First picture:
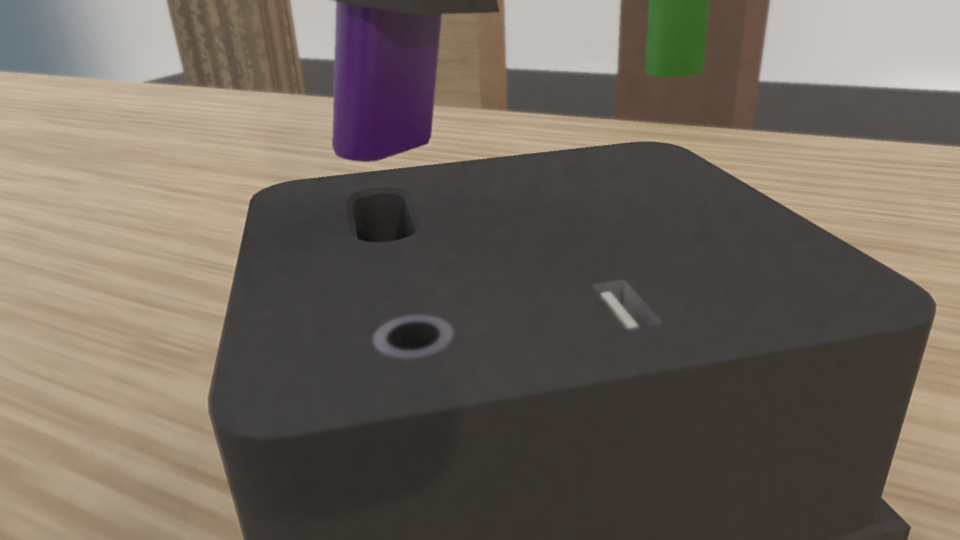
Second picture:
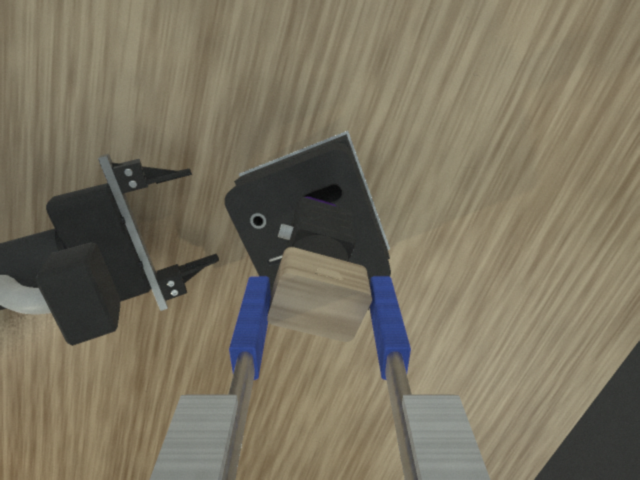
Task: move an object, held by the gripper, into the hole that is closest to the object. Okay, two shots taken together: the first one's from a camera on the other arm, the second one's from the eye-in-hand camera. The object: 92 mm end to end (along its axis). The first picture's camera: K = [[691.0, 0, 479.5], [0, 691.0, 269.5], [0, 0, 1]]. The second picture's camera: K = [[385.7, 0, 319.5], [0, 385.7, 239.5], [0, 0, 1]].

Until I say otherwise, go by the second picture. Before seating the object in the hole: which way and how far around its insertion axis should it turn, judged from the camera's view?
counterclockwise 39°
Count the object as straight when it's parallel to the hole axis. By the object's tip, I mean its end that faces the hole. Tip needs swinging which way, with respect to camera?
Away from the camera.
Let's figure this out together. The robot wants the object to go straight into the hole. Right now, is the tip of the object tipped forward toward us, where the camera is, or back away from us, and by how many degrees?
Forward toward us, 8 degrees.
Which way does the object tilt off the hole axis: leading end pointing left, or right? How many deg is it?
left, 6°
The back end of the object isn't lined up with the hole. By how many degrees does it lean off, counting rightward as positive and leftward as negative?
+6°
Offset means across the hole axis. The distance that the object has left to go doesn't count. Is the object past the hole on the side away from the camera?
Yes
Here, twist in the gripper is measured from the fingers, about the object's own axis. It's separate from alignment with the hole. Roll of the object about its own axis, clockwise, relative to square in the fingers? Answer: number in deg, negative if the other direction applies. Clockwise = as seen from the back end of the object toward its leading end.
18
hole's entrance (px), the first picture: (381, 212)
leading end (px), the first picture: (384, 146)
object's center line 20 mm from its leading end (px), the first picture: (391, 24)
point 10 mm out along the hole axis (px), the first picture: (375, 159)
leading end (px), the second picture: (319, 206)
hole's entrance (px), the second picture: (322, 197)
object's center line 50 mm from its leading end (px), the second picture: (319, 251)
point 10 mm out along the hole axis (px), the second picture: (321, 201)
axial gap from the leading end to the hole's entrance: 12.6 mm
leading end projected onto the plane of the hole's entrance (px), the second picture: (320, 200)
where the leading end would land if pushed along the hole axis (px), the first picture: (391, 214)
